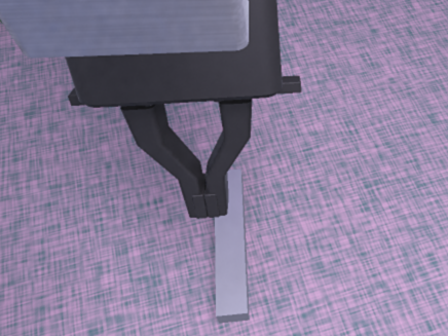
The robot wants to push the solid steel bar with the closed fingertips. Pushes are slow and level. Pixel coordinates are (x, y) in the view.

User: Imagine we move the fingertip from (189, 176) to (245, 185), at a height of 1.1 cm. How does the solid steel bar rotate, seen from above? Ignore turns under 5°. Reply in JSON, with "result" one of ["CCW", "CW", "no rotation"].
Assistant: {"result": "CW"}

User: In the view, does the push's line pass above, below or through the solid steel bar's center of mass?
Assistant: Above it

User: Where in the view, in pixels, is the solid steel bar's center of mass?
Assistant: (230, 240)

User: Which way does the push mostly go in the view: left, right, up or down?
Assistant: right
